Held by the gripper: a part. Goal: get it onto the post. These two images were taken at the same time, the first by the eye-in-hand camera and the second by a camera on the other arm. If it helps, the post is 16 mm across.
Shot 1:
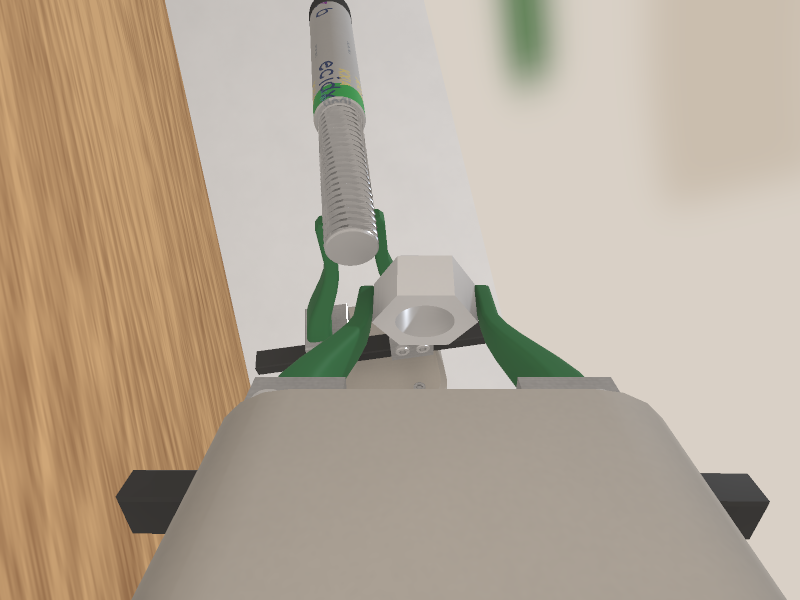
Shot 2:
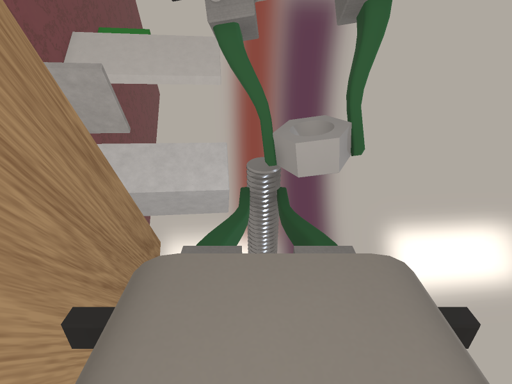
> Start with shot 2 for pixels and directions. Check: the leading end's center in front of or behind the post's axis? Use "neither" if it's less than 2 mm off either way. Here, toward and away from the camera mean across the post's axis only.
In front
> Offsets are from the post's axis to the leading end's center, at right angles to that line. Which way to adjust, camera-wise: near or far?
Far.
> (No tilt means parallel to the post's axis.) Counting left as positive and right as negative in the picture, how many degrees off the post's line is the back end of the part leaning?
8°
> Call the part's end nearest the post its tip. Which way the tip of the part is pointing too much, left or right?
It points too much to the right.
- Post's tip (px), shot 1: (352, 249)
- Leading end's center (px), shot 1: (423, 283)
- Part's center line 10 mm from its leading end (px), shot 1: (424, 311)
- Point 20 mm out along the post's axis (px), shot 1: (357, 307)
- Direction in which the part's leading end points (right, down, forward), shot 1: [0.01, -0.82, 0.57]
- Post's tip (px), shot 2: (263, 163)
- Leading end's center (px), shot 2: (313, 160)
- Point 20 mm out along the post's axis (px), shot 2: (264, 119)
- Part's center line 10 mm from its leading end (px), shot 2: (312, 136)
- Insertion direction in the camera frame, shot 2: [0.00, 0.85, 0.52]
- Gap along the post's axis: 0.007 m
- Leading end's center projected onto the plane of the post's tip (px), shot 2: (311, 175)
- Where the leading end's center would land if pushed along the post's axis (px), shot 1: (420, 265)
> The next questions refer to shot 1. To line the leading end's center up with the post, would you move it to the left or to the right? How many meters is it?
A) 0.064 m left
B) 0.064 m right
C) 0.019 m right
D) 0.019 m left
D
